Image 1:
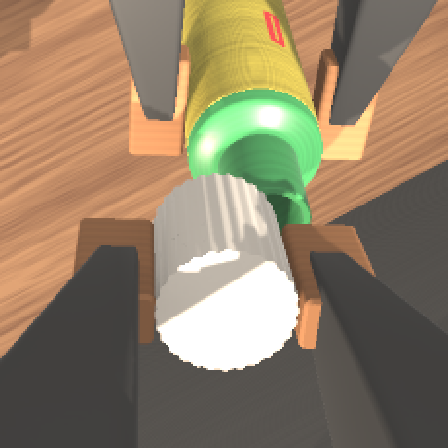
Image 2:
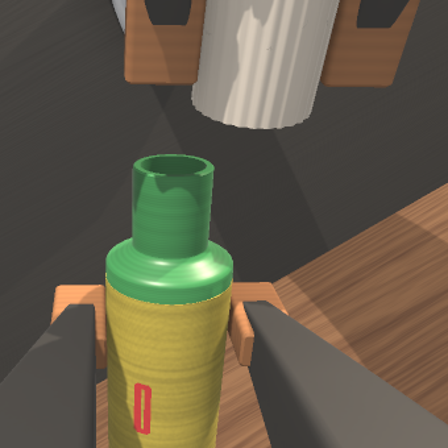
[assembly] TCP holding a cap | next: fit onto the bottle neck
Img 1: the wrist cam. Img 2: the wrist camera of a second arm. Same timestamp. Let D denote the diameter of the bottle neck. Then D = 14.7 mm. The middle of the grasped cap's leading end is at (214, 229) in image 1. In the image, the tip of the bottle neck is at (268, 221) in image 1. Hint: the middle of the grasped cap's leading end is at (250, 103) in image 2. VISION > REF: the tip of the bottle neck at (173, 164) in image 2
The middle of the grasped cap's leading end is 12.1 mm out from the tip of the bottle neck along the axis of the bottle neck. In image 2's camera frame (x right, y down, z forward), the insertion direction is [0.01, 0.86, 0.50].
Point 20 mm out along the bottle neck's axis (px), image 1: (284, 306)
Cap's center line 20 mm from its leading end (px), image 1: (225, 302)
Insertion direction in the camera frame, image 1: [-0.02, -0.67, 0.74]
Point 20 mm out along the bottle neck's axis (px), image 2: (178, 44)
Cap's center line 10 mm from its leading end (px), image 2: (262, 36)
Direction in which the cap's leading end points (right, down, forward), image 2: [-0.02, 0.74, 0.67]
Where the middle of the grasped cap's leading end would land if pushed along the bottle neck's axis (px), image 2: (242, 178)
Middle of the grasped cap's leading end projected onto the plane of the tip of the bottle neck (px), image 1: (208, 181)
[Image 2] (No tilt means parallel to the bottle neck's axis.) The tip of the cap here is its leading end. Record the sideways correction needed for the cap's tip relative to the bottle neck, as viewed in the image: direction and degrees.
Right, 3°
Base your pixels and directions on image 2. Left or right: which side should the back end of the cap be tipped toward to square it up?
Left
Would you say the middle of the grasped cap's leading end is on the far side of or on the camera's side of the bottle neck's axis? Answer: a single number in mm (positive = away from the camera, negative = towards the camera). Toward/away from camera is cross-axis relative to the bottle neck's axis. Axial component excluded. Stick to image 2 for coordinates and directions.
-6
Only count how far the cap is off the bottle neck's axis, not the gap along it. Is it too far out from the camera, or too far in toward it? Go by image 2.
Too far in toward the camera, 6 mm.
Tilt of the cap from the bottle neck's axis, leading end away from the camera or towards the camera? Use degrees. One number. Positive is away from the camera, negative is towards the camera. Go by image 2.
+12
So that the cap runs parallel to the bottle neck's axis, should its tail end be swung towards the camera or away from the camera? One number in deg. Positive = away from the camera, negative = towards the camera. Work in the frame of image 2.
+12
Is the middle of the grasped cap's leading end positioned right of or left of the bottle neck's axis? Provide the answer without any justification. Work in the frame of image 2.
Right
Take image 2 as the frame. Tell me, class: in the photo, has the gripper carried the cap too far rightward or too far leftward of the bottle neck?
It has carried it too far rightward.
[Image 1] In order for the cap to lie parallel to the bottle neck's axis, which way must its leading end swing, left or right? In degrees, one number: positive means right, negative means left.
+1
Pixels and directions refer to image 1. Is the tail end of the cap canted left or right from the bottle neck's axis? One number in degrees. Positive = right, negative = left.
+1
